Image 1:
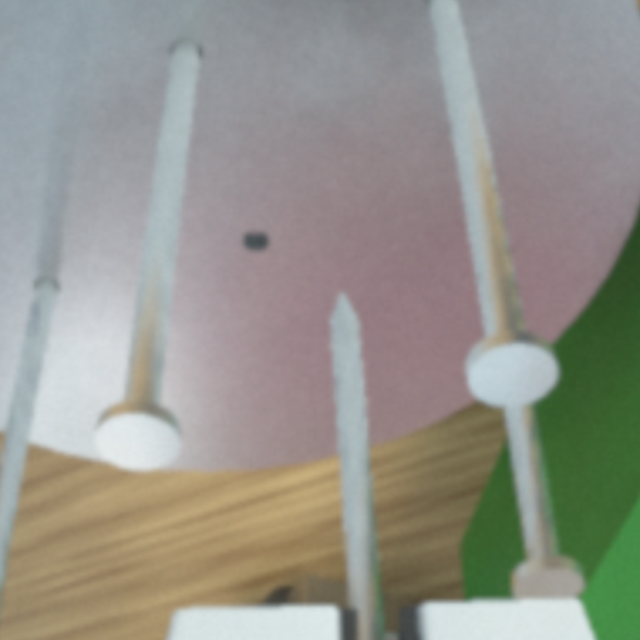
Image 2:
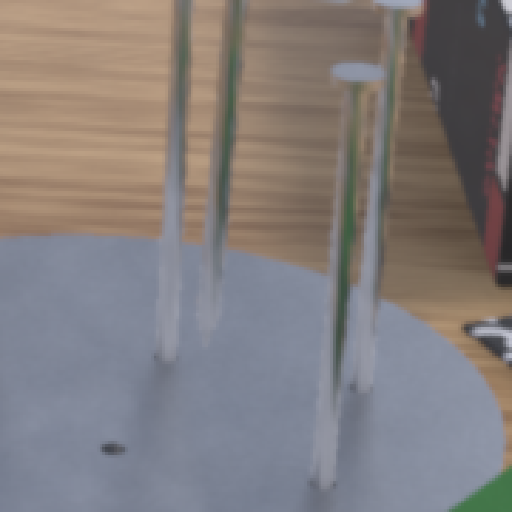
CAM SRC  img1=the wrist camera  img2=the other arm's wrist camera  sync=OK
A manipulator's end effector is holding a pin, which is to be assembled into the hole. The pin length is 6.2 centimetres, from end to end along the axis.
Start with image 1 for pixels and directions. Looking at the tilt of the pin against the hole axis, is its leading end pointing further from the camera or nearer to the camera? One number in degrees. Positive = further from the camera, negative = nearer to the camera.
1
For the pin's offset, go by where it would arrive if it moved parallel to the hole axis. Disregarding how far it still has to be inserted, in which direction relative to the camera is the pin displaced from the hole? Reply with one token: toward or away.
toward
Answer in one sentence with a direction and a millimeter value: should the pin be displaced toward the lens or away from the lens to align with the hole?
It should be displaced 3.8 mm away from the lens.
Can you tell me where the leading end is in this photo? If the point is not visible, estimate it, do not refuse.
(342, 294)
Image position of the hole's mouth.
(255, 241)
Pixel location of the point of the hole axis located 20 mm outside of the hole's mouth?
(250, 405)
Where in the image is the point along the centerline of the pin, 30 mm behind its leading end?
(365, 604)
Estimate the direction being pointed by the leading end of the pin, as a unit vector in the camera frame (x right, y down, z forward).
[-0.05, -0.77, 0.64]
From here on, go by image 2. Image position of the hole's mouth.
(113, 449)
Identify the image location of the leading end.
(205, 346)
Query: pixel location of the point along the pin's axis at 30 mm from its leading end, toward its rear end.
(233, 38)
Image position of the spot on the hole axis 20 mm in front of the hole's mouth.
(120, 258)
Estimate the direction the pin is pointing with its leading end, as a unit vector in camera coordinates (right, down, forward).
[-0.09, 0.87, 0.49]
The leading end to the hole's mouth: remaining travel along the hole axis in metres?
0.0115 m
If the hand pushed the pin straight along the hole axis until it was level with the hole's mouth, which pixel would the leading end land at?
(199, 453)
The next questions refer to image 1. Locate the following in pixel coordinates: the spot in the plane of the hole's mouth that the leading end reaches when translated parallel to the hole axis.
(338, 207)
